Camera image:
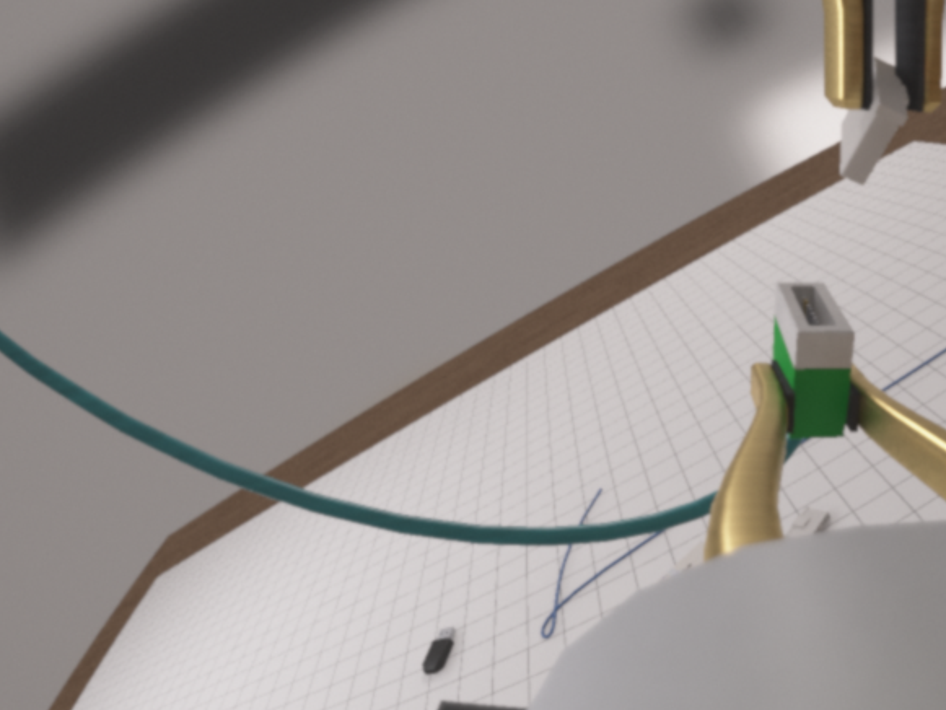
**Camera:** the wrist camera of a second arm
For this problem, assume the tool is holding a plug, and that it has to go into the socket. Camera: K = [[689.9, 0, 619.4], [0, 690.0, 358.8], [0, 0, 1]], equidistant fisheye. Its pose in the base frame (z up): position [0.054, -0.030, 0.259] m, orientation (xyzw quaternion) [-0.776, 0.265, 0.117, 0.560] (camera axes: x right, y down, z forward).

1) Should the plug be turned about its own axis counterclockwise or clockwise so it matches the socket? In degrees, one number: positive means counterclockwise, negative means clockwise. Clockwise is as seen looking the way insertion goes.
+10
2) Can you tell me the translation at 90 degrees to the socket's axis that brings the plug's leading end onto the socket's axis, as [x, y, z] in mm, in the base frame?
[-5.4, 2.8, 3.0]
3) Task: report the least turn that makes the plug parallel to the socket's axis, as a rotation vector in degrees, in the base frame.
[-28, -10, 11]
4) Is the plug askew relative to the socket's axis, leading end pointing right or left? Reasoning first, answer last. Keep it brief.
Leading end at (851, 153)
10 mm back along its center line: (874, 112)
If it were straight, that would be at (852, 103)
The difference has a component of 21.0 px right
At about 5.11 px/mm, that's 21.0 / 5.11 = 4.1 mm
Its rear end leans asin(4.1 / 10) = 24° that way, so its leading end points left
Final answer: left
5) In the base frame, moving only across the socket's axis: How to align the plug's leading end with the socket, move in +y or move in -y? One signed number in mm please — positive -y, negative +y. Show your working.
Move right ≈ -6.7 mm, along [0.71, -0.56, -0.42]
Move away from the camera ≈ -1.1 mm, along [0.57, 0.81, -0.10]
y: -6.7 × -0.56 + -1.1 × 0.81 = 2.9 mm
Final answer: -2.9
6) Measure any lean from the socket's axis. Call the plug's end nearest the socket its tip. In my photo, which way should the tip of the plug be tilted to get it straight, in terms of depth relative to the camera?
Toward the camera
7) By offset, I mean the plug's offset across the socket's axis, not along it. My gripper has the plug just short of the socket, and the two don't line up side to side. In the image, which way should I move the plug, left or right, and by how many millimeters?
Left, 6.7 mm
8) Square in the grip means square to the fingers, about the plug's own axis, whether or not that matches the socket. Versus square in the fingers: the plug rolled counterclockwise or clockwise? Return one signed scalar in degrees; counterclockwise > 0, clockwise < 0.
-28
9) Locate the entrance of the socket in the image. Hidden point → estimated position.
(812, 304)
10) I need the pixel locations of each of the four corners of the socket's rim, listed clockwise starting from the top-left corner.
(789, 286), (814, 286), (837, 325), (809, 326)
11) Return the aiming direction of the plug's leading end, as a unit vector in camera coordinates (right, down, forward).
[-0.26, 0.61, 0.75]
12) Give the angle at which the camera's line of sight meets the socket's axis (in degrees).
70°
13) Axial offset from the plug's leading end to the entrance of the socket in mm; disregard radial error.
32.2 mm
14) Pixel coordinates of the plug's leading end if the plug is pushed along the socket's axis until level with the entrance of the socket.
(843, 305)
